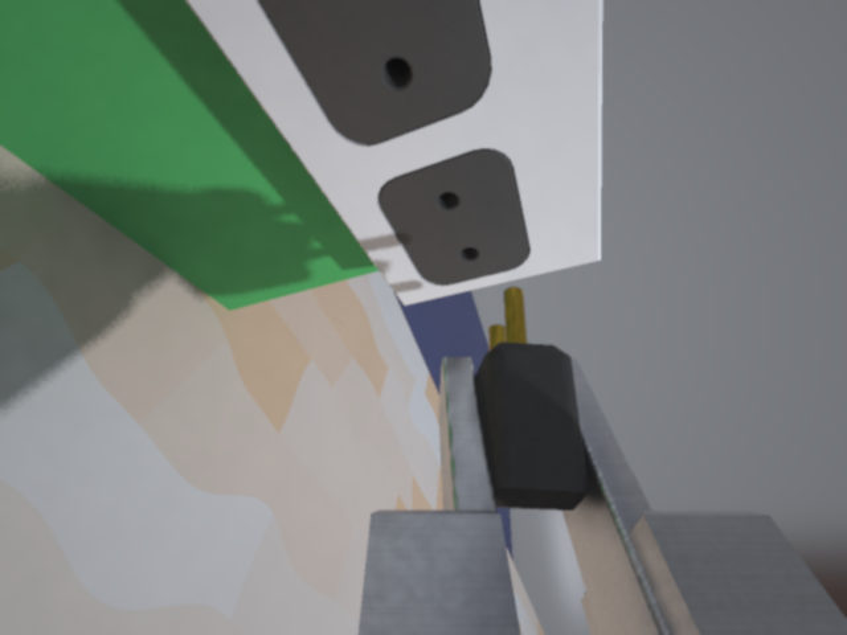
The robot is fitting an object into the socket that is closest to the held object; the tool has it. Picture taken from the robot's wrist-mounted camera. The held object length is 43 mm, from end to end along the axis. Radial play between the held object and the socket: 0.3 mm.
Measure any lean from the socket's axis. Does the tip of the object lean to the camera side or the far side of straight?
It leans to the camera side, by 7.3°.
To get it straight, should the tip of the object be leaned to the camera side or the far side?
Lean it 7.3° to the far side.
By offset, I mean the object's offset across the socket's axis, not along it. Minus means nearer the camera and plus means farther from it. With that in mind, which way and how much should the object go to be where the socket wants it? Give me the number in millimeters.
-10.5 mm
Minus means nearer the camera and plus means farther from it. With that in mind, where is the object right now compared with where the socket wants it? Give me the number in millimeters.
+10.5 mm
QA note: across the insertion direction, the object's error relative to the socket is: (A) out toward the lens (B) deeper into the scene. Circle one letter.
B
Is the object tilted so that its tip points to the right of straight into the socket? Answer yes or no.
yes
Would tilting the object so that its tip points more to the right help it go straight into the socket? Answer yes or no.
no
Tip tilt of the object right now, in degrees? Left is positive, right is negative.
-4.6°
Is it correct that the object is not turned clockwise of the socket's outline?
No
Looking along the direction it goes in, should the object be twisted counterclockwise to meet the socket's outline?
Yes.
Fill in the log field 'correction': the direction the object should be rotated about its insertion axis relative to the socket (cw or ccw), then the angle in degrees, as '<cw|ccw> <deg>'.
ccw 22.3
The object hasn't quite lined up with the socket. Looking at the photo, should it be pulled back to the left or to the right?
It should be pulled back to the left.
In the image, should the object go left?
Yes
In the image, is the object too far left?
No
